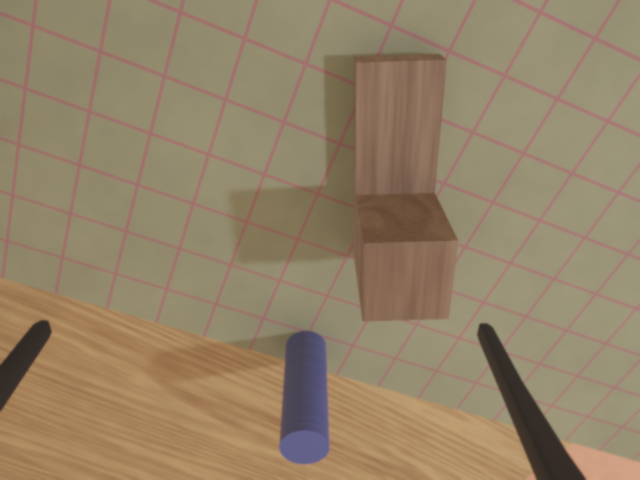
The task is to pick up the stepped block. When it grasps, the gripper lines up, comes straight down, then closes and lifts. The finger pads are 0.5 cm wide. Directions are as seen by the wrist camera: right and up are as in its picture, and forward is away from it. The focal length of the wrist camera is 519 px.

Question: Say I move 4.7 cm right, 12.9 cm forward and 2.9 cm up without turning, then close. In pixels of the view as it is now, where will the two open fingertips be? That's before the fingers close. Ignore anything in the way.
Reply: [286, 222] and [493, 224]

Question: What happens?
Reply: It's held firmly, and lifts cleanly.

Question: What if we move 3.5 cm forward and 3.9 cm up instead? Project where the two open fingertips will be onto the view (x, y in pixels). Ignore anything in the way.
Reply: [109, 178] and [441, 182]

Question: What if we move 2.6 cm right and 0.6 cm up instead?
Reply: [163, 301] and [588, 304]

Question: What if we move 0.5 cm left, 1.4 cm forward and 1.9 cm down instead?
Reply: [60, 390] and [444, 392]

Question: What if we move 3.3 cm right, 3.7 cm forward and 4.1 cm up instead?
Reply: [222, 173] and [549, 177]

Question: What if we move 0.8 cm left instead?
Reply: [17, 326] and [445, 329]

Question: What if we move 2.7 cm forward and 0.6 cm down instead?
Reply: [99, 332] and [449, 334]

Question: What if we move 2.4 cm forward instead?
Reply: [94, 312] and [452, 315]
